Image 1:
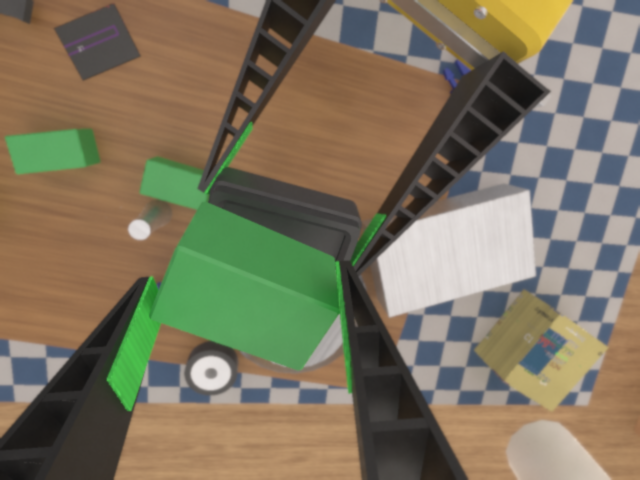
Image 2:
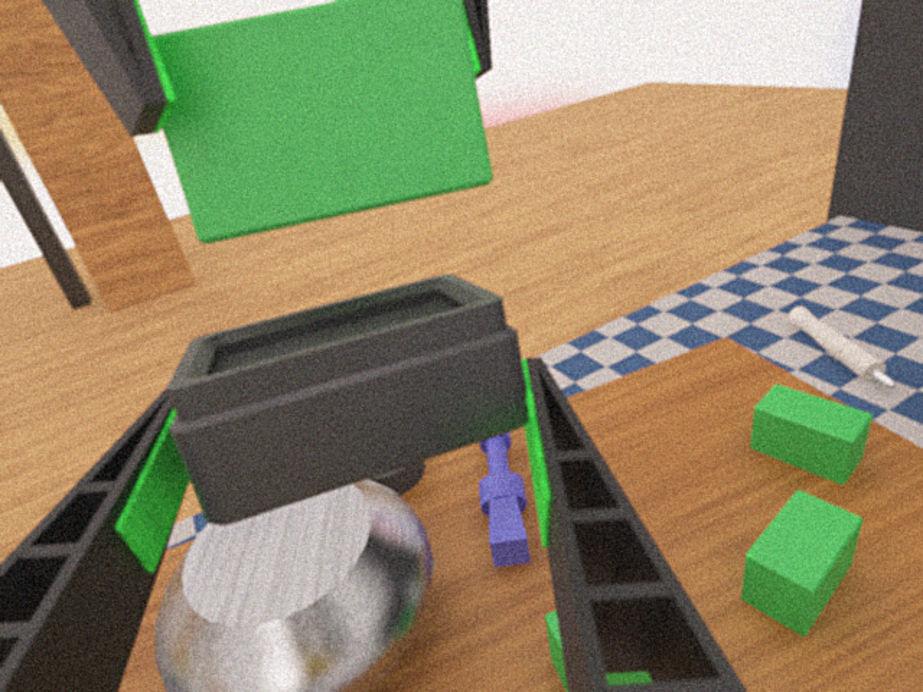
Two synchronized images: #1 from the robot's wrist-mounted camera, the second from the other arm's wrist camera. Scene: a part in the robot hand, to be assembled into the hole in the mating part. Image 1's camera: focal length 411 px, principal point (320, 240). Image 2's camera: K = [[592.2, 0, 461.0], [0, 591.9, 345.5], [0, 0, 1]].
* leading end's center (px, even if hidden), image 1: (256, 259)
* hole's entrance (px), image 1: (277, 251)
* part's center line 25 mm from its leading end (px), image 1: (246, 307)
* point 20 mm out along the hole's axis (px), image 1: (274, 280)
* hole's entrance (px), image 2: (335, 320)
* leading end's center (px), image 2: (353, 211)
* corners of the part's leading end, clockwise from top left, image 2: (204, 244), (241, 232), (469, 185), (489, 185)
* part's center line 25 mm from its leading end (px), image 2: (314, 53)
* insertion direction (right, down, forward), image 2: [0.19, 0.93, 0.31]
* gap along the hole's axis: 18.8 mm
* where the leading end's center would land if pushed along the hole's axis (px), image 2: (379, 315)
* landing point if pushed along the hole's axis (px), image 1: (261, 234)
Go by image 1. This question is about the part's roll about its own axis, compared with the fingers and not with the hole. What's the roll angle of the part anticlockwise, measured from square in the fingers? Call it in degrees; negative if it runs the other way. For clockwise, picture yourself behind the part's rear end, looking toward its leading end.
-32
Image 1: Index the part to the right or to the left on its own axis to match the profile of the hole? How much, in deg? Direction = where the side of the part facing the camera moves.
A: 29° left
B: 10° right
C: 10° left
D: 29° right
C
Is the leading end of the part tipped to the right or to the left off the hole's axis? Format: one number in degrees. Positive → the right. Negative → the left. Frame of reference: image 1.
0
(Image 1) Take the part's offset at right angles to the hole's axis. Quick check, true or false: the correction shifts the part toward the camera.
False
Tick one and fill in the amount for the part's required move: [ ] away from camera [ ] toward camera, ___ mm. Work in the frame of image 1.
Away from camera, 6.0 mm
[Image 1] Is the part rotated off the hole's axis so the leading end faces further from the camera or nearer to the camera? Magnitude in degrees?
nearer, 1°
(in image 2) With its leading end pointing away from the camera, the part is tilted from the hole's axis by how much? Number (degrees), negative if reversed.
-1
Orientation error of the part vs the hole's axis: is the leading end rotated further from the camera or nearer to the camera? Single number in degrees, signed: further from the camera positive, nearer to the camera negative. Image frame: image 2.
-1
